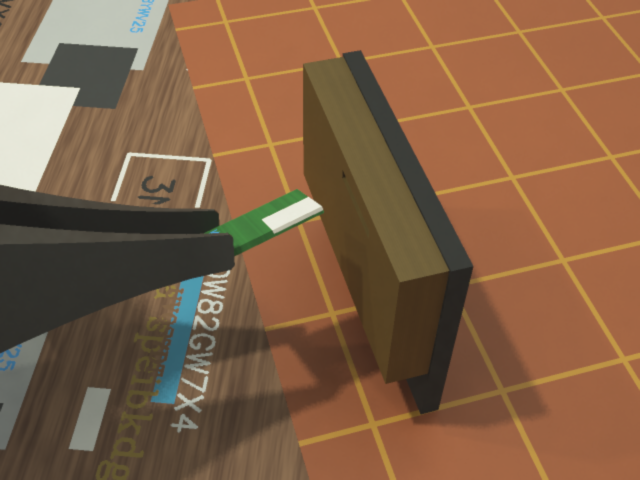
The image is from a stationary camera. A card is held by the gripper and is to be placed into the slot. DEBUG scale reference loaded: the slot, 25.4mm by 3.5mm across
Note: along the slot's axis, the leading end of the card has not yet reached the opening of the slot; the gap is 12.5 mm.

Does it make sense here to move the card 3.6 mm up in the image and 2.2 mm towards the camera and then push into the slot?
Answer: No. That move goes the wrong way. Swing the card's back end 14.0° up in the image, pivoting on its leading end. Turn it 31.7° clockwise, as seen from its back end. Shift the card 3.6 mm down in the image and 2.2 mm towards the camera. Then push it straight in.
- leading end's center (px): (310, 200)
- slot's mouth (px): (355, 203)
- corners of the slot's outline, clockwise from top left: (342, 169), (369, 230), (368, 238), (342, 177)
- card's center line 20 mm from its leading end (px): (249, 229)
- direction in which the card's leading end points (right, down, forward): [0.88, -0.44, 0.17]
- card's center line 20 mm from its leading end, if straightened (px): (243, 213)
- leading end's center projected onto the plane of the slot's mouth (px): (351, 191)
